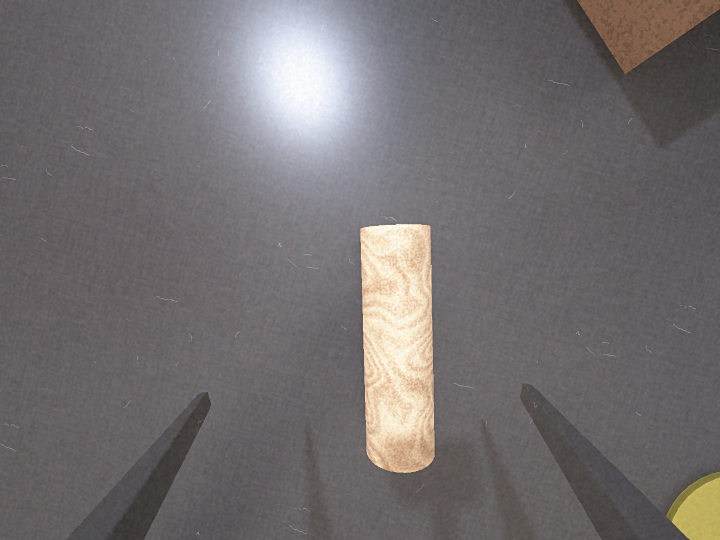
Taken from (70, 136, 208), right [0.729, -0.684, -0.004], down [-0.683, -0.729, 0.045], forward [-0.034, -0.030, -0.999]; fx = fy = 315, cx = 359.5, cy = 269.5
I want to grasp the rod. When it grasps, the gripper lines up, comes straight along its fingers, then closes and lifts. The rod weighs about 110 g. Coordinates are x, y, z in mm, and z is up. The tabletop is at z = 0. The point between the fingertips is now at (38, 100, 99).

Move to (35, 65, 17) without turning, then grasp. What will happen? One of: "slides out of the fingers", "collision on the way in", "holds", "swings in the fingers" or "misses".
holds
